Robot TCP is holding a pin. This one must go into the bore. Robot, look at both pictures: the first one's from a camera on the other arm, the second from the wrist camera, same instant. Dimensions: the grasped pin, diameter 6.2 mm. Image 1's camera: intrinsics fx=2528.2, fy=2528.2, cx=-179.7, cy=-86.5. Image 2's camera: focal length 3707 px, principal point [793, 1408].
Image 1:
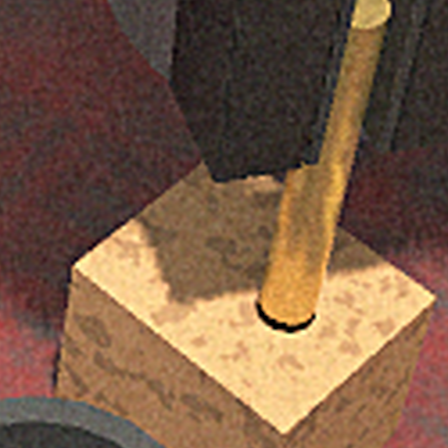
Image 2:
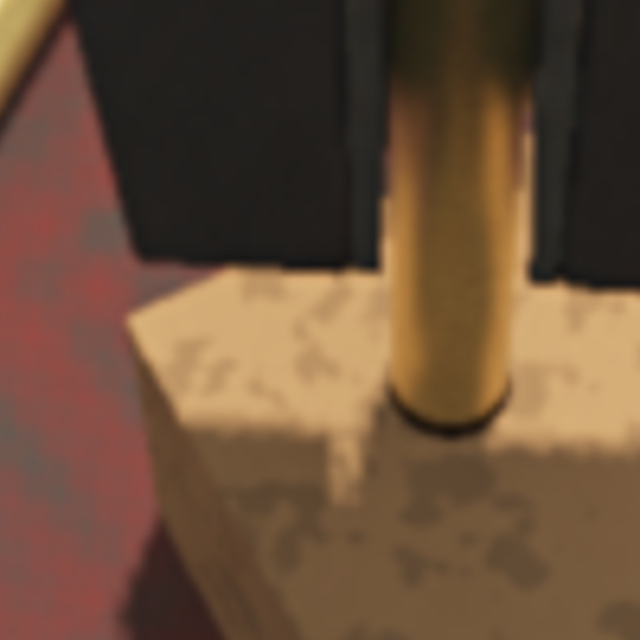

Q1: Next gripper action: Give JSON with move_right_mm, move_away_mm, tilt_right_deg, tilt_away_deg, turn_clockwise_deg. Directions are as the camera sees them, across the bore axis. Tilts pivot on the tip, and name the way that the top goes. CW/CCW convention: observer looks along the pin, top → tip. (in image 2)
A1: {"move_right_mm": 0.0, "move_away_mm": -0.2, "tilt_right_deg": 0, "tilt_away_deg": 0, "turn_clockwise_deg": 0}
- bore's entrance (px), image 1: [285, 308]
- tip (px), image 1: [288, 300]
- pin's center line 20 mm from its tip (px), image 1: [315, 184]
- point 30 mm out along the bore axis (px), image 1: [328, 129]
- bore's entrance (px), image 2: [448, 380]
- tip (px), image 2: [449, 365]
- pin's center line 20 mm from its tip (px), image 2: [456, 185]
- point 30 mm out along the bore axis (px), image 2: [458, 101]
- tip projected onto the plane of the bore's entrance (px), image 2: [449, 378]
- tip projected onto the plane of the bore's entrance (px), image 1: [285, 309]
